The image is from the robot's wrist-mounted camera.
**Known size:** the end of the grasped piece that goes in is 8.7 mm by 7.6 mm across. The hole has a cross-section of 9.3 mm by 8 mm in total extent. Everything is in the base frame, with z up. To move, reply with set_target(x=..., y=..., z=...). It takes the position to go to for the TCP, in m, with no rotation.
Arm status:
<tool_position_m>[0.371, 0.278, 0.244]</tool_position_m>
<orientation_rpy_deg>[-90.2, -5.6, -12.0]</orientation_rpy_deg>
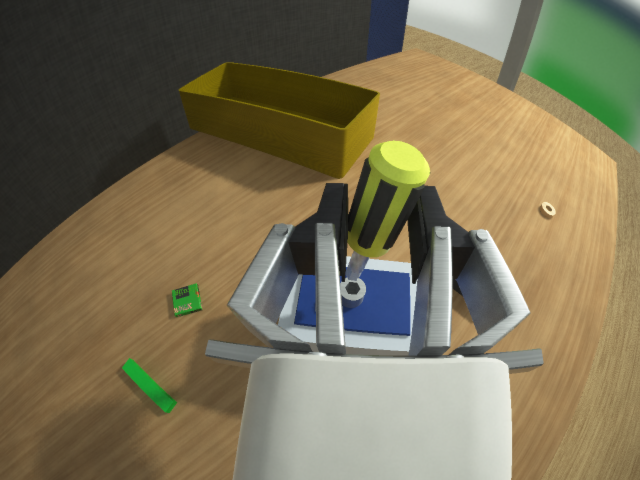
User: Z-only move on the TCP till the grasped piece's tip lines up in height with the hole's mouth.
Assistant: set_target(x=0.371, y=0.278, z=0.232)
